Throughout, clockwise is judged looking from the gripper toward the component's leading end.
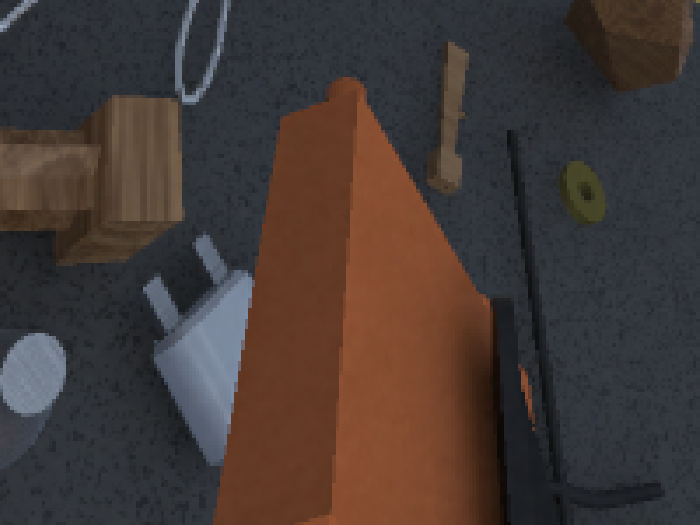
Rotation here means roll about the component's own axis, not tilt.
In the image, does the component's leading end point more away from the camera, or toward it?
Away
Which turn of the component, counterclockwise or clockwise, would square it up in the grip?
Clockwise
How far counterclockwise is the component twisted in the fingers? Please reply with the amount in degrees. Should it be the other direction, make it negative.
24
